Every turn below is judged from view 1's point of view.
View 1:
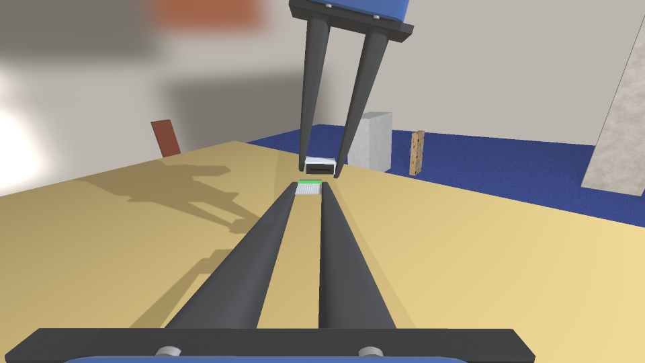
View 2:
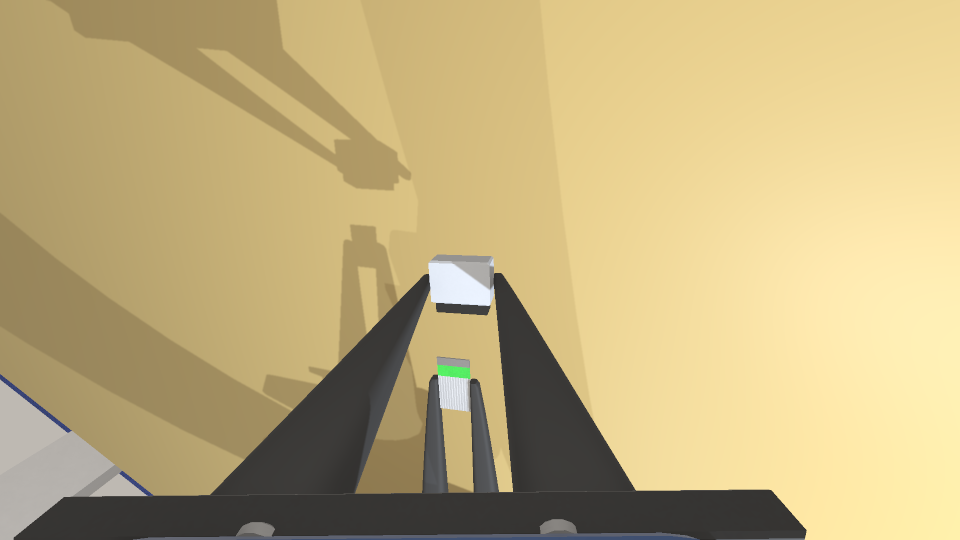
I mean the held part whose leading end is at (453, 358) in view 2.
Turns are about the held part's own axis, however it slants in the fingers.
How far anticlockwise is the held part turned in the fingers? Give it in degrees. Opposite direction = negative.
0.0
